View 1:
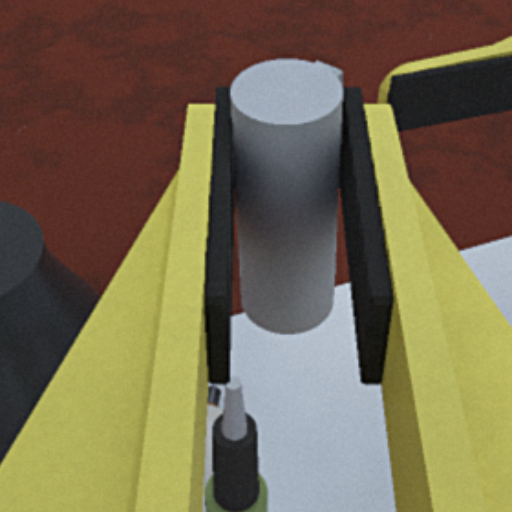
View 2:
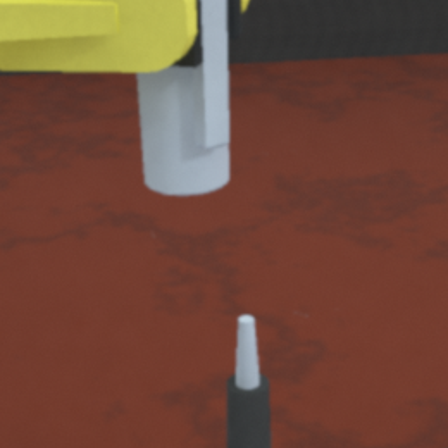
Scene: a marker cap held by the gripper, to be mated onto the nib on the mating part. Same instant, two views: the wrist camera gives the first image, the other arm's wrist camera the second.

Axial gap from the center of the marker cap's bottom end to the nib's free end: 22.7 mm
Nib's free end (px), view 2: (246, 319)
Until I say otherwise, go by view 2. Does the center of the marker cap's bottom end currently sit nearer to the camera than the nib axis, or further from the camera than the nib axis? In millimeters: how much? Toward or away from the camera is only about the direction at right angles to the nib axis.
4.4 mm nearer
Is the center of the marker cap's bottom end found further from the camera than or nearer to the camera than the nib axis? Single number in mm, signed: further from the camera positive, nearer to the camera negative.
-4.4
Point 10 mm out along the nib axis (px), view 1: (232, 335)
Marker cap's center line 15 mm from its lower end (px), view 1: (287, 205)
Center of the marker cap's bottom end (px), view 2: (187, 181)
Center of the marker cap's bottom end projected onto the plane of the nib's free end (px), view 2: (196, 336)
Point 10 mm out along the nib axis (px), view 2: (244, 255)
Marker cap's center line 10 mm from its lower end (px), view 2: (183, 101)
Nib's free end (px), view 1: (233, 382)
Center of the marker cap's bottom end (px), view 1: (287, 299)
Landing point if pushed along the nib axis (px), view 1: (283, 414)
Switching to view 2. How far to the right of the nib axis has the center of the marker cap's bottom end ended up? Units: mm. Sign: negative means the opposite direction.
-7.3
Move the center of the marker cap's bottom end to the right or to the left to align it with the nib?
Right
